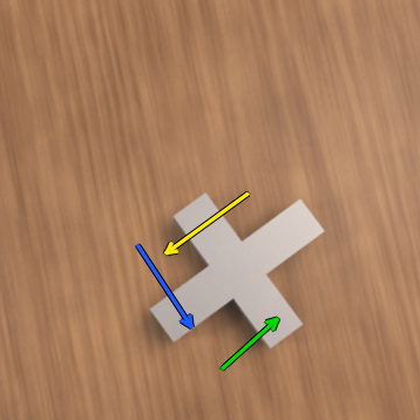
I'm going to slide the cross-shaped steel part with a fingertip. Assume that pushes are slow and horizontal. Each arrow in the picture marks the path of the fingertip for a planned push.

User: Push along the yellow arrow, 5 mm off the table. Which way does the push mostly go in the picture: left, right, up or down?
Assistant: left

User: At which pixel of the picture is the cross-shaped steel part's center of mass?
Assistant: (236, 270)

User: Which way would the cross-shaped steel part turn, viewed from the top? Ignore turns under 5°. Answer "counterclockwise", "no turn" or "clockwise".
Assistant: counterclockwise
